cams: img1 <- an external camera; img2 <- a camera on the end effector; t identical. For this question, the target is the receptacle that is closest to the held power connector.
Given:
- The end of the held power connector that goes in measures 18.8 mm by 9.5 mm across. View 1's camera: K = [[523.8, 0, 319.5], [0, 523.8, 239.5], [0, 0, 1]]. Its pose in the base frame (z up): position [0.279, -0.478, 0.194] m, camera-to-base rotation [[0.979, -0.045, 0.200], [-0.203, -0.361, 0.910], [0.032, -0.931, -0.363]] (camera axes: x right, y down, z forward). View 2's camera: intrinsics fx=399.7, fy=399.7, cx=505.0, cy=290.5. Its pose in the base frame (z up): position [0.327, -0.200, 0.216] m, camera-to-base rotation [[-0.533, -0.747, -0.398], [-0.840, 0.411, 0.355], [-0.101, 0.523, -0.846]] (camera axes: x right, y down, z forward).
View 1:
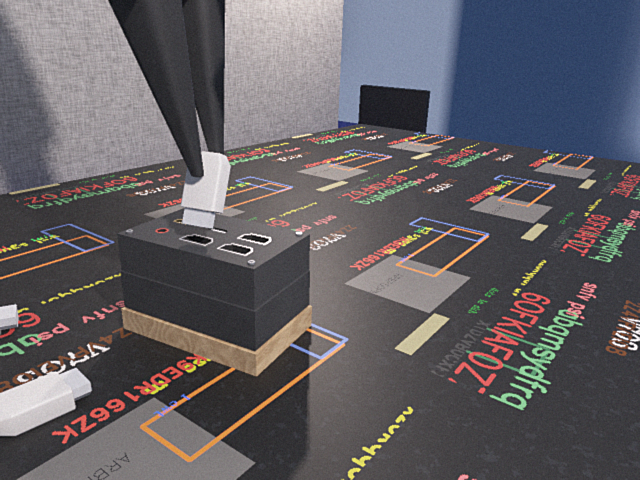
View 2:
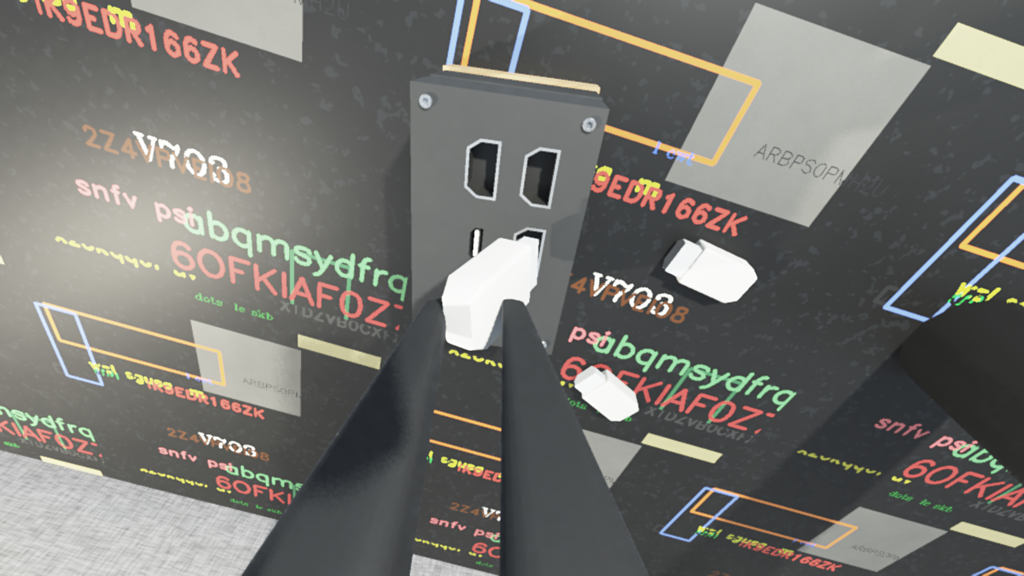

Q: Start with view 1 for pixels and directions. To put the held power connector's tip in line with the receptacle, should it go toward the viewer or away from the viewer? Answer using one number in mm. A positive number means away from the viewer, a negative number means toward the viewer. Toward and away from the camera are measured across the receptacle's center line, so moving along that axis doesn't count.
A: +1.1

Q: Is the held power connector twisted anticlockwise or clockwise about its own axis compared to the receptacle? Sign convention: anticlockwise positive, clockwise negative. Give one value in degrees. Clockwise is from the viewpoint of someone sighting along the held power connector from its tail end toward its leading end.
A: +6.8

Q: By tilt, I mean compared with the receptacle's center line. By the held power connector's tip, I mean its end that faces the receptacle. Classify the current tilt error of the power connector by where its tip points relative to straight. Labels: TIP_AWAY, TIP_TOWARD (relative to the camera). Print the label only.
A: TIP_TOWARD

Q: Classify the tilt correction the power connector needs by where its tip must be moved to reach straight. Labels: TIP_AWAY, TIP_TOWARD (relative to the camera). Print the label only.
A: TIP_AWAY

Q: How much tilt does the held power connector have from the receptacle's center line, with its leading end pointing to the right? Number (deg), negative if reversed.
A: -12.4
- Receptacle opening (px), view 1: [198, 239]
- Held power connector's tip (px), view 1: [199, 226]
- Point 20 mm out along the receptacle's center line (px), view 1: [196, 209]
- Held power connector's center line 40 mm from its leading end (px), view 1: [209, 163]
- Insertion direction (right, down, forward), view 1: [-0.03, 0.93, 0.36]
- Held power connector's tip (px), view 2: [526, 259]
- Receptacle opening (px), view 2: [526, 252]
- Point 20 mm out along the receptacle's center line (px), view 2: [523, 276]
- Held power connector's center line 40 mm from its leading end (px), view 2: [469, 312]
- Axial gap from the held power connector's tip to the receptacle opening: 9.2 mm
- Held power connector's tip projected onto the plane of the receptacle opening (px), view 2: [527, 249]
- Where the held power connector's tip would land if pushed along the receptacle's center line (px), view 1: [199, 239]

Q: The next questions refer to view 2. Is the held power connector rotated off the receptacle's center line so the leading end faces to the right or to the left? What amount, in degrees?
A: Right, 22.3°

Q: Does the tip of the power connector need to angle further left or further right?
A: Further left

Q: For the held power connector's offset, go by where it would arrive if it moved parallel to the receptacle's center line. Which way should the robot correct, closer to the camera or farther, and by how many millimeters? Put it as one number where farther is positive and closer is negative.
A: +1.5 mm

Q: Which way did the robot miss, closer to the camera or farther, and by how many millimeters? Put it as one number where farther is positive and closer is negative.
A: -1.5 mm
